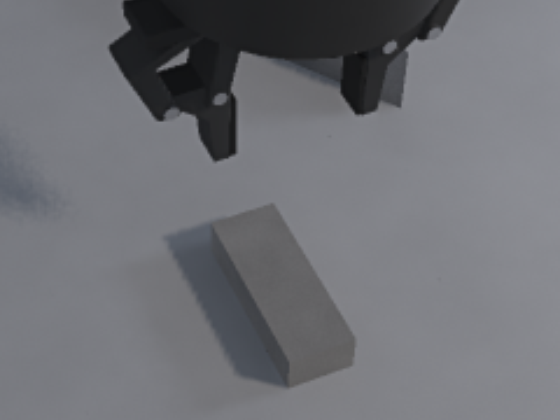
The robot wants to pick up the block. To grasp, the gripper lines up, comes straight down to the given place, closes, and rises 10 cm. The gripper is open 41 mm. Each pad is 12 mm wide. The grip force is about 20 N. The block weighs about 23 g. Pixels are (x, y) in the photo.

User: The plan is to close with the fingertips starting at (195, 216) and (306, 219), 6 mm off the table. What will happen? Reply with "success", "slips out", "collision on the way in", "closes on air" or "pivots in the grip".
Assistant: slips out
